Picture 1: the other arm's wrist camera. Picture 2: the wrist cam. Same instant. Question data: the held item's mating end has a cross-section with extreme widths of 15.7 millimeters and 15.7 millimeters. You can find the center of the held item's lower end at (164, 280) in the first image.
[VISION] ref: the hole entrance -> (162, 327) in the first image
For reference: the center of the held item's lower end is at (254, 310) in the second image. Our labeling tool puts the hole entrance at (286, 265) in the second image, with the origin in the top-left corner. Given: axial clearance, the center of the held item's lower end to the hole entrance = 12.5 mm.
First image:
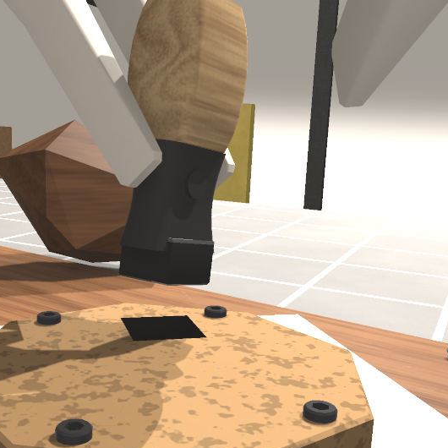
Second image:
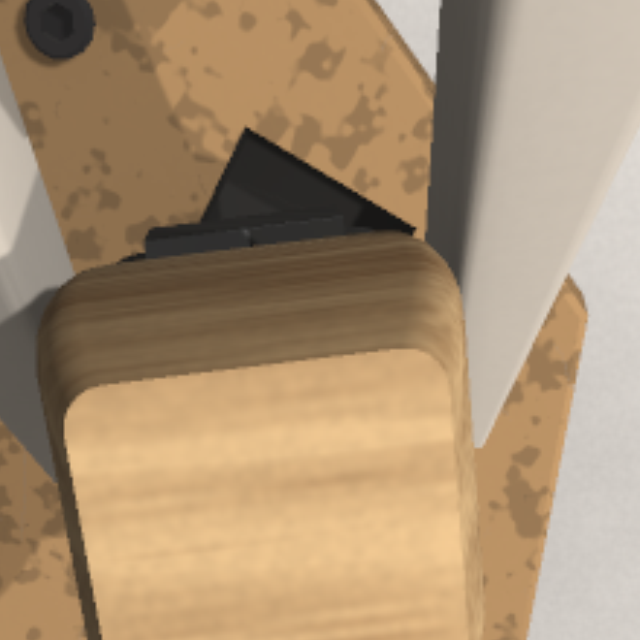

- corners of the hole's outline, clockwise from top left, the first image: (120, 317), (187, 315), (206, 337), (133, 341)
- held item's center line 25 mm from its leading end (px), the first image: (176, 177)
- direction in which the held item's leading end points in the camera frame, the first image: [-0.12, 0.99, 0.04]
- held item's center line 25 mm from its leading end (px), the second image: (259, 366)
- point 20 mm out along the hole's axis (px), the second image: (256, 312)
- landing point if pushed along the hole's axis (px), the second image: (272, 281)
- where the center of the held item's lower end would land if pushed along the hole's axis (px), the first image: (162, 329)
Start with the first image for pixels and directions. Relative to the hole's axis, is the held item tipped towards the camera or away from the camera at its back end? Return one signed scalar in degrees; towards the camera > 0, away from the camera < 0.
-8.2
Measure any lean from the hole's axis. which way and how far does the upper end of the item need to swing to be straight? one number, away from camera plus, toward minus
-8.2°
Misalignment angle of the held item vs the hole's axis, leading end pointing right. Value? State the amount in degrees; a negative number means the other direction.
-4.4
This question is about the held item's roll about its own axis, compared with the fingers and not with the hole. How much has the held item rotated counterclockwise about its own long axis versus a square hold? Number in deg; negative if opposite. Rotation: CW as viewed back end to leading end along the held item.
1.8
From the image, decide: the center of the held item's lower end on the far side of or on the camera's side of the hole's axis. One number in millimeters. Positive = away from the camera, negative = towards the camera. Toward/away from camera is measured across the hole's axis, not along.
-2
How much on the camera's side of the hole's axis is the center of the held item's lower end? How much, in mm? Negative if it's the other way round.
2
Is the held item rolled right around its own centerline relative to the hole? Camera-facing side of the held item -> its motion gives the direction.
yes
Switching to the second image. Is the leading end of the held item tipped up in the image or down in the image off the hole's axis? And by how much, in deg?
3.0 deg down
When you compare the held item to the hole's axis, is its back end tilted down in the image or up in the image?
up
